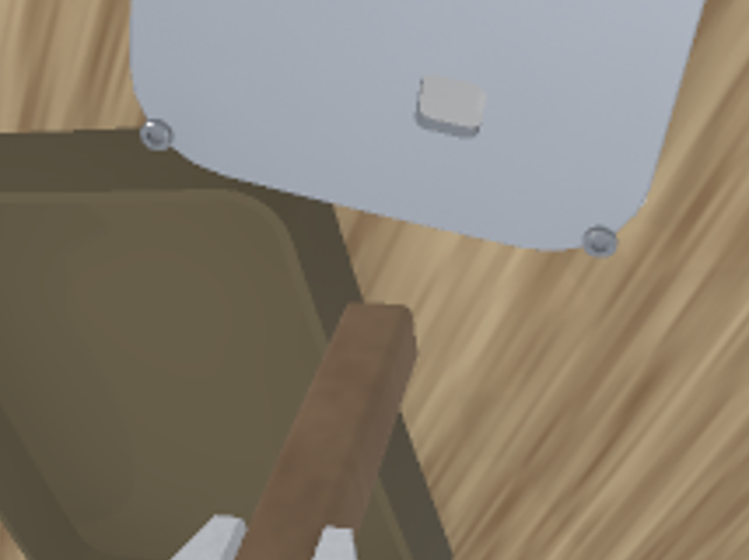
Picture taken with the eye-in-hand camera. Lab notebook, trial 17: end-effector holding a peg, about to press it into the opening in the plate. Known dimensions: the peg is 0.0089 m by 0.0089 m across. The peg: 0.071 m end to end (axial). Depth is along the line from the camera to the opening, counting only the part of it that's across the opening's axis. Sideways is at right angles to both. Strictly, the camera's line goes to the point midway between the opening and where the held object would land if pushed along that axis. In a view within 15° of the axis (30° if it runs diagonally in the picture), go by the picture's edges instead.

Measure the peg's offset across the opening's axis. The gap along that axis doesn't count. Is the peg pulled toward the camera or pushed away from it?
pushed

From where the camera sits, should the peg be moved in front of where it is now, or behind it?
in front

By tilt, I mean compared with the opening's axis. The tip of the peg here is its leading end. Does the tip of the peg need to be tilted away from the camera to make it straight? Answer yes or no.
no

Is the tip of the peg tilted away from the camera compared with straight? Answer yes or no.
yes

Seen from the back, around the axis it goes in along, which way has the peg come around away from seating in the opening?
Counterclockwise

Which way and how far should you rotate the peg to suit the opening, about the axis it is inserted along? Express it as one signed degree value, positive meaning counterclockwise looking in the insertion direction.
-14°

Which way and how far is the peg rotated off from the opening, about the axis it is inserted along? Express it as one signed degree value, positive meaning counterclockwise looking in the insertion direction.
+14°

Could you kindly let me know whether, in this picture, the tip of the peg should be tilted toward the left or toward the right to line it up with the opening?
The tip should be tilted toward the left.

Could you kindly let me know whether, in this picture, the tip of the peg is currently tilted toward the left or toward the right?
The tip is tilted toward the right.

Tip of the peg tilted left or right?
Right
